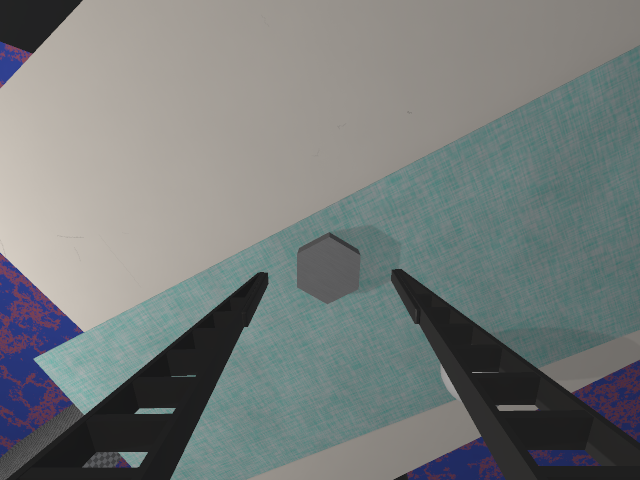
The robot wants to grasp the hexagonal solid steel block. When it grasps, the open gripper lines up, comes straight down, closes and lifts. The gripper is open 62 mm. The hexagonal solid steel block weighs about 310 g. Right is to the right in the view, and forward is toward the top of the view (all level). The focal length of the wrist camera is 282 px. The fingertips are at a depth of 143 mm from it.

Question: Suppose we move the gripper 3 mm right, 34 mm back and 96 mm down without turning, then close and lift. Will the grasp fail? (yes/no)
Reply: no
